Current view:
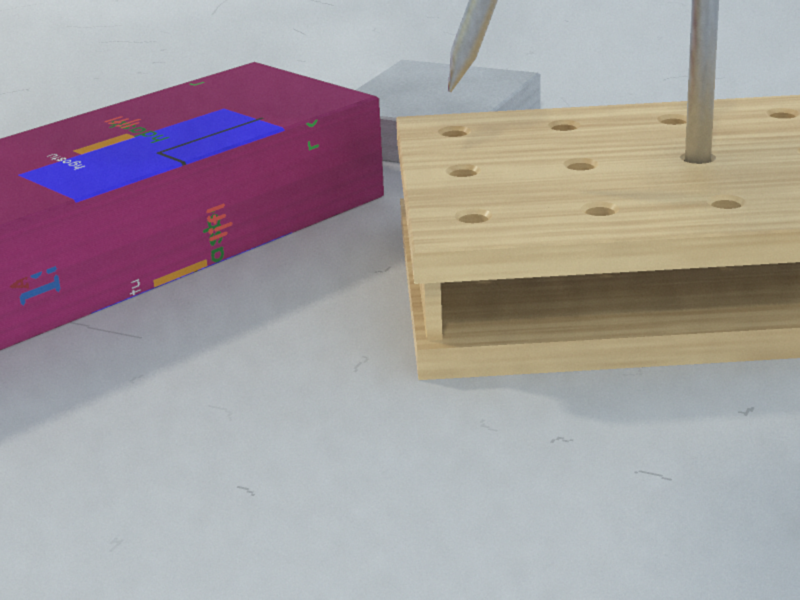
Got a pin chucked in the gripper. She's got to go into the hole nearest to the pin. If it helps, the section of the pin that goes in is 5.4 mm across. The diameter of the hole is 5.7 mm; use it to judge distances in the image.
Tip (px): (449, 91)
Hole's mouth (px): (463, 170)
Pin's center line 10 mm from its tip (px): (467, 44)
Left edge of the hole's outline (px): (449, 171)
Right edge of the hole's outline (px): (476, 170)
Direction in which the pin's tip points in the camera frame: [-0.34, 0.89, 0.29]
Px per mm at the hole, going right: 4.9
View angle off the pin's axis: 81.0°
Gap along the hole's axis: 18 mm
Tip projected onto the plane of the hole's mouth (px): (452, 176)
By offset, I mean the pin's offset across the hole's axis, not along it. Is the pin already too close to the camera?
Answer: Yes
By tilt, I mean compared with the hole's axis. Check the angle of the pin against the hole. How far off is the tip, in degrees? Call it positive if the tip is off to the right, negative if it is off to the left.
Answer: -22.0°
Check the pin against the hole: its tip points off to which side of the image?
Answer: Left
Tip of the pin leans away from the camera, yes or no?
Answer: No
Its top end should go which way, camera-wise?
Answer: Toward the camera.
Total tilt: 23.4°
